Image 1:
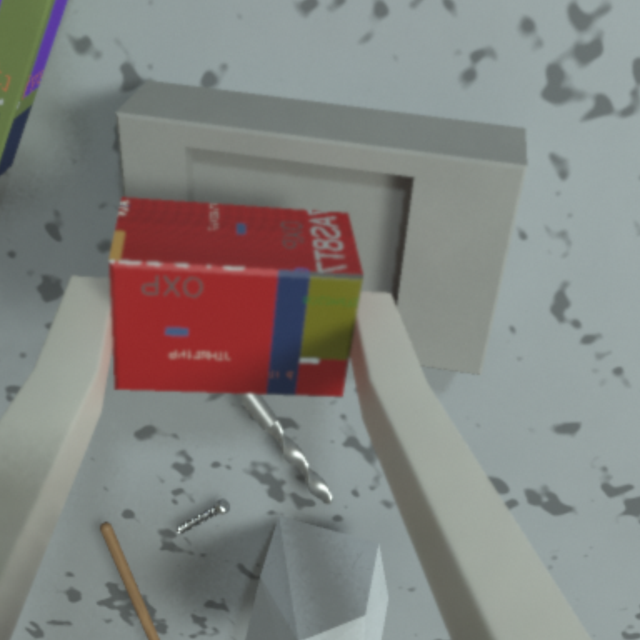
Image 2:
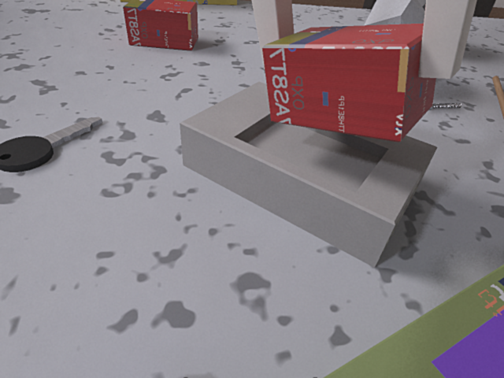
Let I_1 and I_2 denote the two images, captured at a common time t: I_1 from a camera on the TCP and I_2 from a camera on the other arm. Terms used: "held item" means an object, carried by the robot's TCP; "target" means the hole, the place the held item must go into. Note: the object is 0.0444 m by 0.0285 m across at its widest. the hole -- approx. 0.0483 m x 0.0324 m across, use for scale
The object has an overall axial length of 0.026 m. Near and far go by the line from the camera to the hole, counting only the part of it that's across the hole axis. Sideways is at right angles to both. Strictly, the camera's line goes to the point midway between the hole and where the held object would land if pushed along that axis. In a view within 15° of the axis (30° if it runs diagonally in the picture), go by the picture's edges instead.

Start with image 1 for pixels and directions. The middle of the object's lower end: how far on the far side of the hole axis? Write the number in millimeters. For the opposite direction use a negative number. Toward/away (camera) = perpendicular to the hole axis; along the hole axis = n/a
5.4
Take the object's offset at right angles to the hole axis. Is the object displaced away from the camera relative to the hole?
Yes
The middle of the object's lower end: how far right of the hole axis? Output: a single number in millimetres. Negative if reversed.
-8.9
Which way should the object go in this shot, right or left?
It should go right.
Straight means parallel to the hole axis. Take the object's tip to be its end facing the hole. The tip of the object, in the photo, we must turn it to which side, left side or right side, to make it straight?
right
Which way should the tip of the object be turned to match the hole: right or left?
Right
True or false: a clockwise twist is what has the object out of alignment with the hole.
True
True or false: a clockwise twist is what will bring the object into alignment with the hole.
False
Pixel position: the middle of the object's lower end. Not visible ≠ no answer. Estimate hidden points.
(233, 265)
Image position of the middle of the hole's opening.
(295, 231)
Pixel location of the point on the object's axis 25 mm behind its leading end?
(235, 334)
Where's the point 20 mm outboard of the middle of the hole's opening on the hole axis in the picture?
(276, 278)
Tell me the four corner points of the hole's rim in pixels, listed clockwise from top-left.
(185, 146), (414, 177), (396, 309), (191, 279)
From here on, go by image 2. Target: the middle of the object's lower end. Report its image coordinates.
(349, 115)
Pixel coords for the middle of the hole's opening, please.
(312, 142)
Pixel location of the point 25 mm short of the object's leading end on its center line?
(349, 36)
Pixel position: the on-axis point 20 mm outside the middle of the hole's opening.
(322, 92)
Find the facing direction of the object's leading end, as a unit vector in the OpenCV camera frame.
[0.13, 0.84, 0.53]
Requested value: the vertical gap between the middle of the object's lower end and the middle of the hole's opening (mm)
14.4 mm
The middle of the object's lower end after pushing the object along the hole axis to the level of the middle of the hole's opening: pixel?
(339, 151)
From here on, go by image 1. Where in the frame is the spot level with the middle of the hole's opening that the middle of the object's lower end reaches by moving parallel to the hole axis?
(249, 233)
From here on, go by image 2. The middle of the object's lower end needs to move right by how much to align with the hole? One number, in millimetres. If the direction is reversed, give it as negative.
-10.3
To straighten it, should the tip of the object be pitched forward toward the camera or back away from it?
The tip should be pitched back away from the camera.
